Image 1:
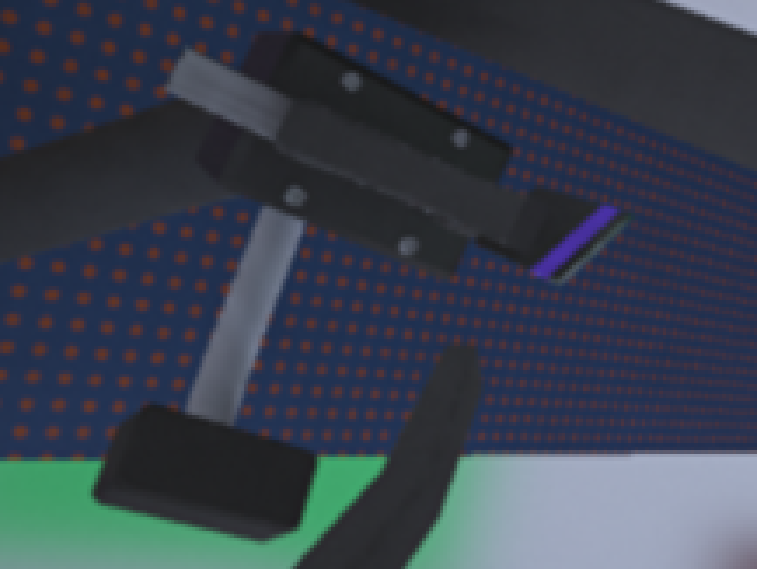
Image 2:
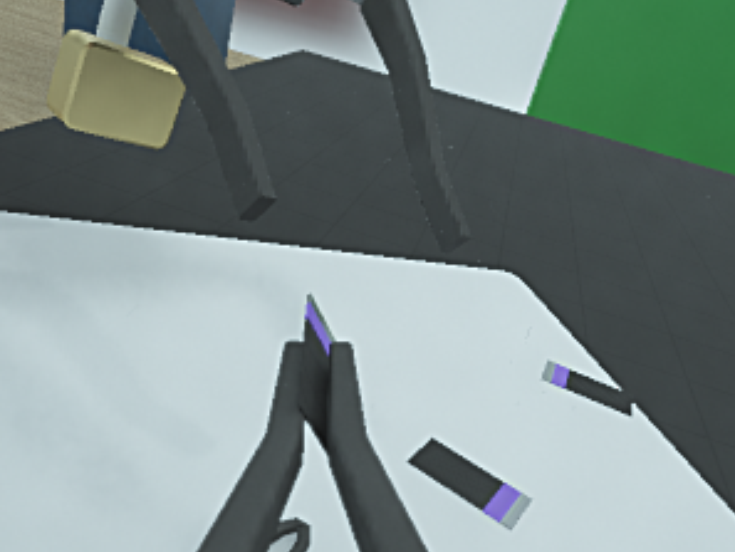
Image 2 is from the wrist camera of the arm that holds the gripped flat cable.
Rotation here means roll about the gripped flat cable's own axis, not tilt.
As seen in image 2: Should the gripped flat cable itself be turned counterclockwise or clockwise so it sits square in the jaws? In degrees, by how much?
25° clockwise
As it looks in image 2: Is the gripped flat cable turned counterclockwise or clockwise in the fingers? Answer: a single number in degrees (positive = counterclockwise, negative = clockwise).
25
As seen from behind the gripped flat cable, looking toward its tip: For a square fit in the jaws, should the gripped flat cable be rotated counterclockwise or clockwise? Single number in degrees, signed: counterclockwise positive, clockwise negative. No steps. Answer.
-25
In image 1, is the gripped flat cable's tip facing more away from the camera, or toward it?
Toward
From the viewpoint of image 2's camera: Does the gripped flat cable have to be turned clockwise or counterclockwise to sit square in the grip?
Clockwise
